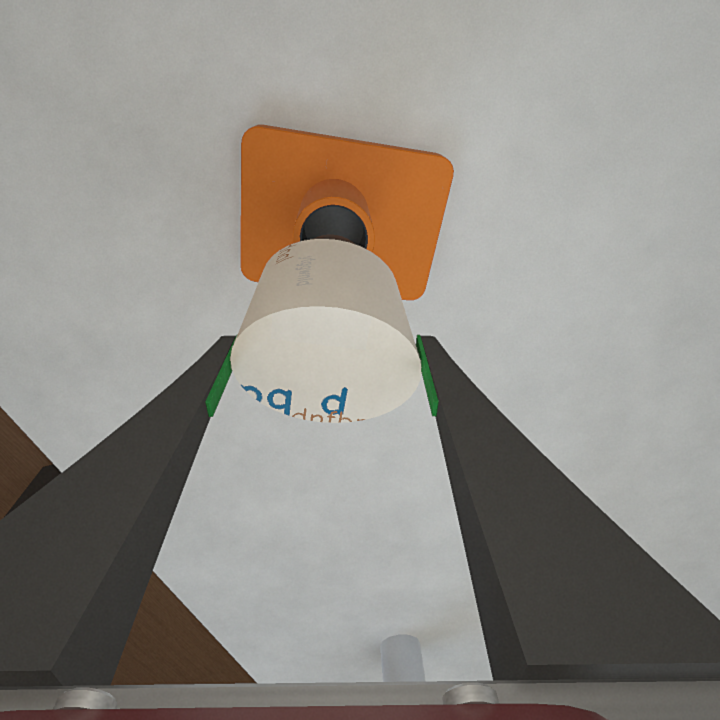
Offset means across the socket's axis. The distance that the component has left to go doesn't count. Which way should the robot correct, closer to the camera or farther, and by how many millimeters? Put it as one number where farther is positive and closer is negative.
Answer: -2.9 mm

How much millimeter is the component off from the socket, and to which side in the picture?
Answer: 1.0 mm to the left

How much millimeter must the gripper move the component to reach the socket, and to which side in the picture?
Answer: 1.0 mm to the right

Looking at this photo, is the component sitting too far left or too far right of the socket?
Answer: It's sitting too far left.
